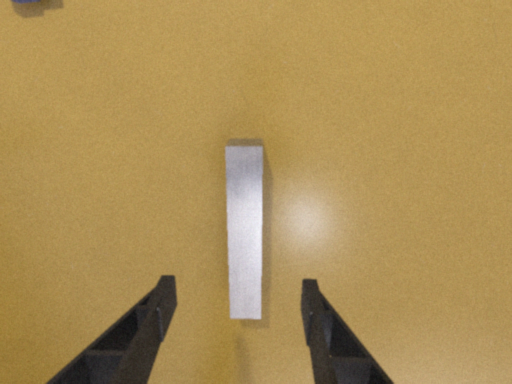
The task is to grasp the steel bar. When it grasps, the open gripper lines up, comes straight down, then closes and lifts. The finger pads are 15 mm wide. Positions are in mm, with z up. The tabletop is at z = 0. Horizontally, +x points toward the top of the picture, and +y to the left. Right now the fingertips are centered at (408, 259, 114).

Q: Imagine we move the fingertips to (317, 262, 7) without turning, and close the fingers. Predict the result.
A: It swings in the fingers, since they grip too far from its center of mass.

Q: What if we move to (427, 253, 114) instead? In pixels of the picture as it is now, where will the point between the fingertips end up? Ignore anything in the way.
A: (251, 258)

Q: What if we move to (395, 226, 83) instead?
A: (297, 278)

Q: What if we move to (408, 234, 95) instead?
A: (286, 270)

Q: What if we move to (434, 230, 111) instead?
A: (298, 243)

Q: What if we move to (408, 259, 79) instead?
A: (242, 255)

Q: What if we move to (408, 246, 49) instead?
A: (265, 234)
